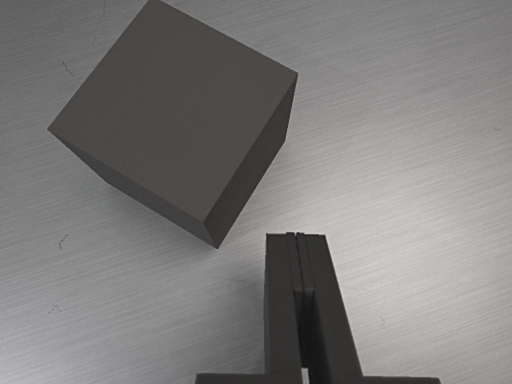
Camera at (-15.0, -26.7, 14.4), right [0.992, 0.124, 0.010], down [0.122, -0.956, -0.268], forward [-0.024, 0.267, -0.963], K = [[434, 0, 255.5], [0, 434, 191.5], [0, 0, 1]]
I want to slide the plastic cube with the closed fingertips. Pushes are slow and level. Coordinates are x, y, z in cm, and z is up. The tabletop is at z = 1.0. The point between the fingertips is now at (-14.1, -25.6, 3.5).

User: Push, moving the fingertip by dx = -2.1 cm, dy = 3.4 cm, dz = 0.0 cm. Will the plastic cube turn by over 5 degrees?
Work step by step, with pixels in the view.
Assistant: The push goes from (292, 268) to (229, 134).
In the view, it goes mostly up.
The center of mass is at (188, 135). Projected to the push's height, it's at (186, 130).
The push's line passes right of the center of mass.
Pushing up, right of the center of mass, turns it counterclockwise.
Answer: Yes
